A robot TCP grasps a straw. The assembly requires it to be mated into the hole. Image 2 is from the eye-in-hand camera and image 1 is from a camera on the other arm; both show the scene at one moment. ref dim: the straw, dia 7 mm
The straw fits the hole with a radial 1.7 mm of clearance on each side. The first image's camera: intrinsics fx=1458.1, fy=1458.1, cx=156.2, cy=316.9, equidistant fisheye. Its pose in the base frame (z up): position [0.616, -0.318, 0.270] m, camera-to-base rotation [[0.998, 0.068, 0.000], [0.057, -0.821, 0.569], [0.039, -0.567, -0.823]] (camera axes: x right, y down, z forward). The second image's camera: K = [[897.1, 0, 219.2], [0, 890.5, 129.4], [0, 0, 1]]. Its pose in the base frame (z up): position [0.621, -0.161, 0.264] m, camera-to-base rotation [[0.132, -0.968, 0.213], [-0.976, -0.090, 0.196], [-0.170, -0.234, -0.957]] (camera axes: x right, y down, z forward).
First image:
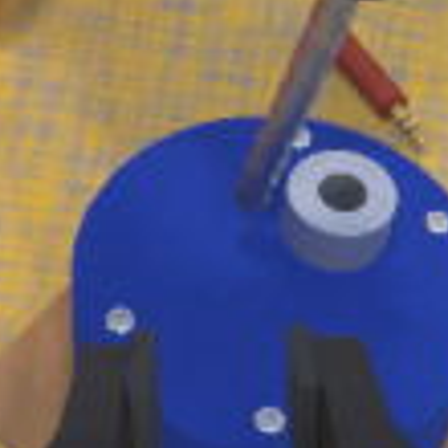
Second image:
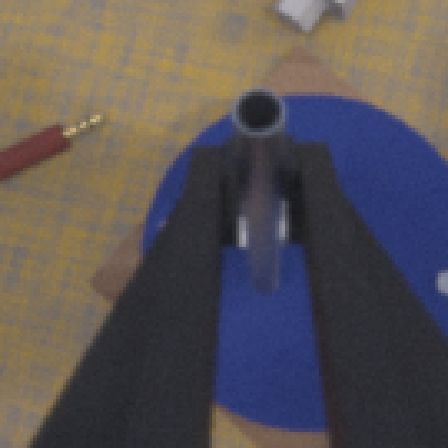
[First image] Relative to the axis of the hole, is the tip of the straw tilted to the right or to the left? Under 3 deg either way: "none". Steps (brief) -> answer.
Tip at [249, 197]
50 mm back along its center line: [319, 42]
If it were straight, that would be at [275, 16]
The difference has a component of 48.7 px to the right
At about 5.79 px/mm, that's 48.7 / 5.79 = 8.4 mm
Its top leans asin(8.4 / 50) = 10° that way, so its tip points to the left
Answer: Left
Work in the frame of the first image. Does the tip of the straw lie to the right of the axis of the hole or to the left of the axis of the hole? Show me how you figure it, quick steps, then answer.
Tip at [249, 197], hole at [342, 192]
Gap along the axis ≈ 1.5 mm
Pushed straight in, it lands at [249, 202]
Its miss has a component of 90.0 px to the left
Scale that way ≈ 4.96 px/mm
Offset = 90.0 / 4.96 = 18.1 mm
Answer: Left
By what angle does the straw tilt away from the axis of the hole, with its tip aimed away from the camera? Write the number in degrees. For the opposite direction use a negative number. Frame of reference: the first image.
4
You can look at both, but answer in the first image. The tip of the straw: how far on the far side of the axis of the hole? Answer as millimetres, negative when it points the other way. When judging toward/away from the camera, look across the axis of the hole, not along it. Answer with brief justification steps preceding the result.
Tip at [249, 197], hole at [342, 192]
Gap along the axis ≈ 1.5 mm
Pushed straight in, it lands at [249, 202]
Its miss has a component of 27.1 px nearer to the camera
Scale that way ≈ 3.79 px/mm
Offset = 27.1 / 3.79 = 7.2 mm
Answer: -7.2
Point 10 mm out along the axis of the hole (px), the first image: [349, 160]
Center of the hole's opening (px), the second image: [256, 202]
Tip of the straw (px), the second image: [264, 280]
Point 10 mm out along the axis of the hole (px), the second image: [250, 196]
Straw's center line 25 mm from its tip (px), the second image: [263, 255]
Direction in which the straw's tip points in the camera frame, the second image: [0.05, 0.37, 0.93]
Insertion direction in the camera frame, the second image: [0.17, 0.23, 0.96]
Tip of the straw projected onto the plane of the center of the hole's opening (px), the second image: [265, 281]
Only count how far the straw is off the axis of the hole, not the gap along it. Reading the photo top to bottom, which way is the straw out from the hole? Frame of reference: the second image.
Toward the bottom
